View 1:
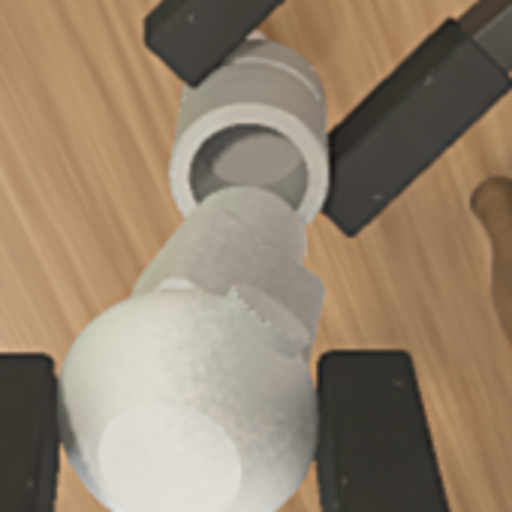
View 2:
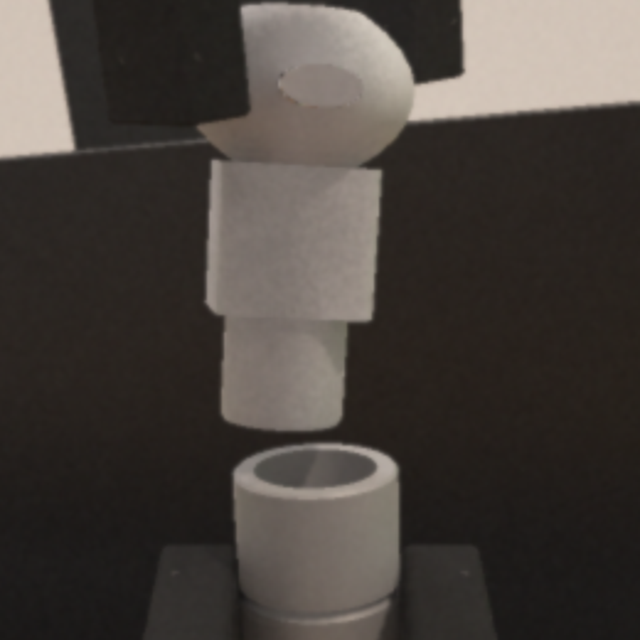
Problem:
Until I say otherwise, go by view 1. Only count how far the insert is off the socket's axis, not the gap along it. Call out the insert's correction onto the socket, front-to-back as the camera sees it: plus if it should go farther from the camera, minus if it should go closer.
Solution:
-5.5 mm
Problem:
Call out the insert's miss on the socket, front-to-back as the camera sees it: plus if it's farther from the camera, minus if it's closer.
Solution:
+5.5 mm
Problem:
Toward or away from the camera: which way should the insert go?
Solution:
Toward the camera
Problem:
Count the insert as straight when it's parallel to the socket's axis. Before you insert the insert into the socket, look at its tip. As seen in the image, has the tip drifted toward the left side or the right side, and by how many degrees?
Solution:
The right side, 7 degrees
